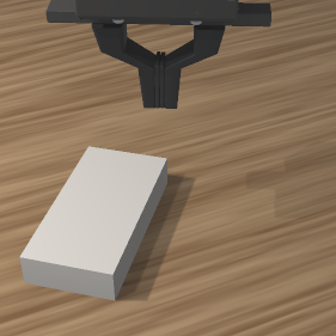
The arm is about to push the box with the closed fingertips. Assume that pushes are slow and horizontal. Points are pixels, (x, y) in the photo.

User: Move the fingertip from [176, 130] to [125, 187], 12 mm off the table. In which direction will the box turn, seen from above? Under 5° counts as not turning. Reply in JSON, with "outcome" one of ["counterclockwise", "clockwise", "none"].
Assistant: {"outcome": "none"}
